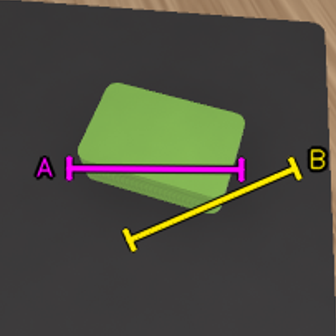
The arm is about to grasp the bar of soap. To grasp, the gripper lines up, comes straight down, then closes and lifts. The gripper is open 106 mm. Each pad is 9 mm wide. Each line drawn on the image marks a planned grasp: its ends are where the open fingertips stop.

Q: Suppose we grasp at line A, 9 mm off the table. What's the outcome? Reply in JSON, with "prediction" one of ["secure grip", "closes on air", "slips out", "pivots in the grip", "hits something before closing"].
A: {"prediction": "secure grip"}
